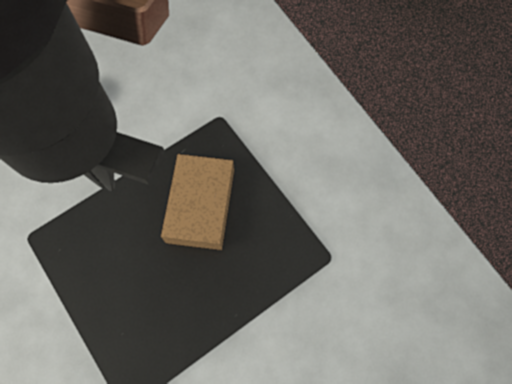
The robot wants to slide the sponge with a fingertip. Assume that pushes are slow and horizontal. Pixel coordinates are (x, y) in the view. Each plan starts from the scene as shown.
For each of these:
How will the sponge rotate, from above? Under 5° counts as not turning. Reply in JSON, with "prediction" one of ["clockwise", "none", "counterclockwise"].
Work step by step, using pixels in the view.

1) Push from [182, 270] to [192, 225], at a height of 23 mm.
Center of mass: [199, 201]
The line of the push goes through the center of mass.
That leaves almost no lever to turn it.
Answer: {"prediction": "none"}

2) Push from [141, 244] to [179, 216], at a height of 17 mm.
Center of mass: [199, 201]
Looking along the push, its line passes 1 mm right of the center of mass.
The fingertip meets that side 47° from head-on, so it slides along it, and the force ends up right of the center of mass.
That turns it counterclockwise.
Answer: {"prediction": "counterclockwise"}

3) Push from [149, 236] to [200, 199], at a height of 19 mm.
Center of mass: [199, 201]
The line of the push goes through the center of mass.
The fingertip meets that side 46° from head-on, so it slides along it, and the force ends up right of the center of mass.
That turns it counterclockwise.
Answer: {"prediction": "counterclockwise"}

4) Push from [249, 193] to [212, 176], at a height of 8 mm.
Center of mass: [199, 201]
Looking along the push, its line passes 35 mm right of the center of mass.
Pushing on the right turns it counterclockwise.
Answer: {"prediction": "counterclockwise"}

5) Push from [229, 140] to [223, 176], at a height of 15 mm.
Center of mass: [199, 201]
Looking along the push, its line passes 22 mm left of the center of mass.
Pushing on the left turns it clockwise.
Answer: {"prediction": "clockwise"}

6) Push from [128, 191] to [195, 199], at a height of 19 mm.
Center of mass: [199, 201]
The line of the push goes through the center of mass.
That leaves almost no lever to turn it.
Answer: {"prediction": "none"}

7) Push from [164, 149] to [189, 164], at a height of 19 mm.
Center of mass: [199, 201]
Looking along the push, its line passes 30 mm left of the center of mass.
Pushing on the left turns it clockwise.
Answer: {"prediction": "clockwise"}

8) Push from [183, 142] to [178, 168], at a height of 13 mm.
Center of mass: [199, 201]
Looking along the push, its line passes 31 mm right of the center of mass.
Pushing on the right turns it counterclockwise.
Answer: {"prediction": "counterclockwise"}
